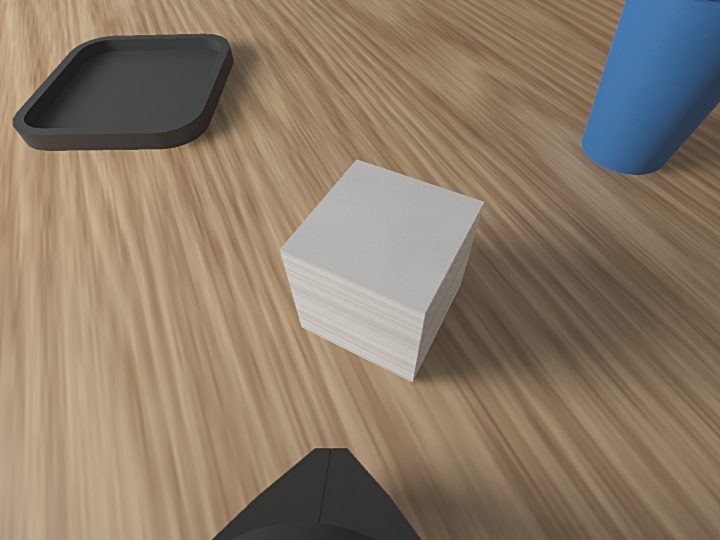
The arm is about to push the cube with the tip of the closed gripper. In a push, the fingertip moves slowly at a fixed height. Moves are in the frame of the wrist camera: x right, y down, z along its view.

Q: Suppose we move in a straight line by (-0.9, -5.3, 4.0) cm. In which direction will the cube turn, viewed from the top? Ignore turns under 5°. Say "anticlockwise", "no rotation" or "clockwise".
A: clockwise
